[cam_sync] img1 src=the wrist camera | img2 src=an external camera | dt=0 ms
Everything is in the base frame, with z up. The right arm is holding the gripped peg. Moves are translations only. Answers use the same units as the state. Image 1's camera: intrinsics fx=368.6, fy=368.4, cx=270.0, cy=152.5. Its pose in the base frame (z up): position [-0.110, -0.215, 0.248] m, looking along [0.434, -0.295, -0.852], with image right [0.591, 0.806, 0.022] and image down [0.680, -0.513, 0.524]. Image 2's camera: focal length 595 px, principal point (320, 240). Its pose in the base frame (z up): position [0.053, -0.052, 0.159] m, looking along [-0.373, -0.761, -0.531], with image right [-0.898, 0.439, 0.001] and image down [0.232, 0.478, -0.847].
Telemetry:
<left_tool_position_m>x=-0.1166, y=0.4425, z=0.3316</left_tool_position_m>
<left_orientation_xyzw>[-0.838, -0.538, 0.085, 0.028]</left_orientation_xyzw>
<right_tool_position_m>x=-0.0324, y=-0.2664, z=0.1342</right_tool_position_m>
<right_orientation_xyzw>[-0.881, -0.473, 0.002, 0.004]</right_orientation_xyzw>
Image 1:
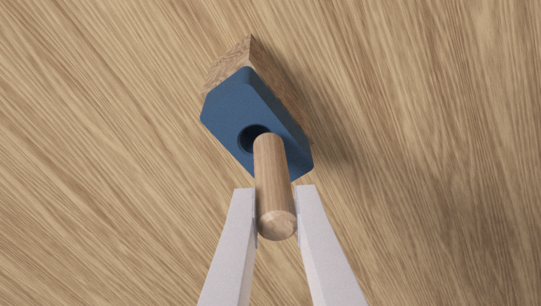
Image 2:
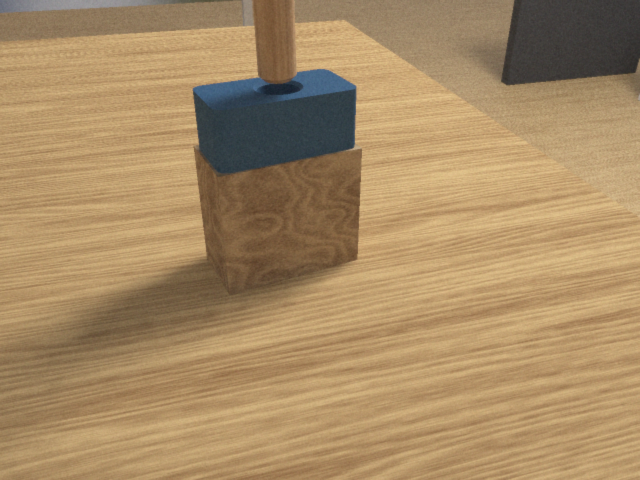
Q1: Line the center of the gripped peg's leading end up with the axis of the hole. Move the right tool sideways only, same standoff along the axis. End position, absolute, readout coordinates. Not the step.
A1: x=-0.0347, y=-0.2718, z=0.1342
